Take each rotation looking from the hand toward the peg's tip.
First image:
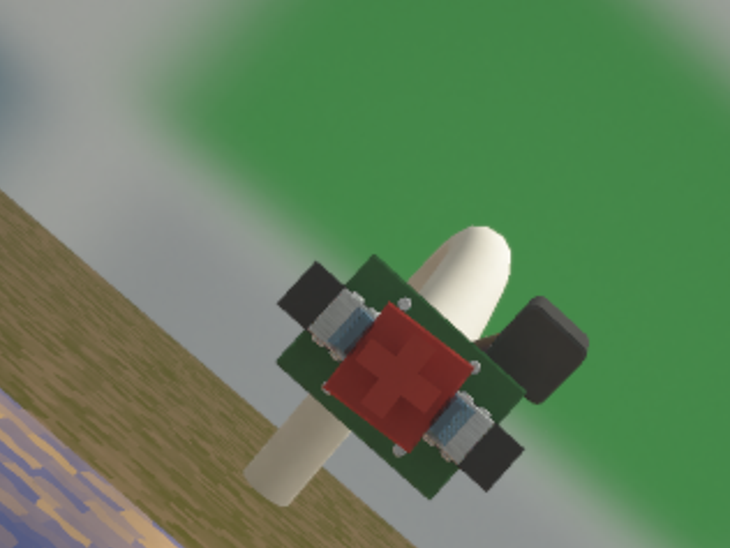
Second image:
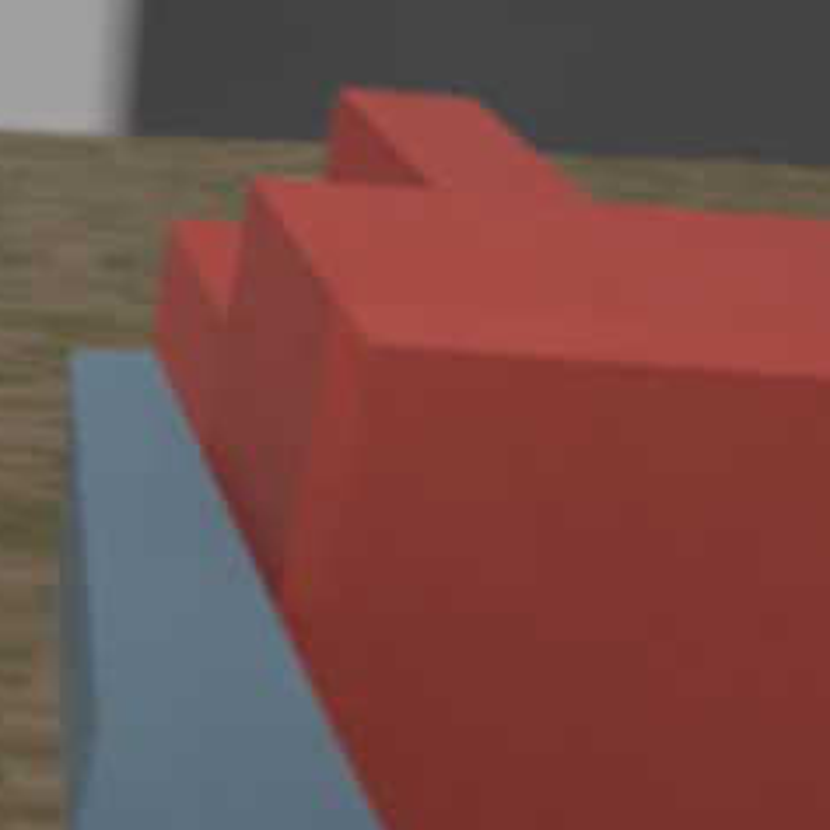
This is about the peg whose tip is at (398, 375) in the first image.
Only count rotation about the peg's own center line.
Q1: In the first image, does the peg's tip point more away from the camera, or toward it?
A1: toward

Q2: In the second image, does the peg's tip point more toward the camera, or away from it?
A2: away

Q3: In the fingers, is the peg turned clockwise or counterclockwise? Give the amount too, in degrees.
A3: clockwise, 5°

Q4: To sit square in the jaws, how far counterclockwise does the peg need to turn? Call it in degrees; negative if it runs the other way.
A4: 5
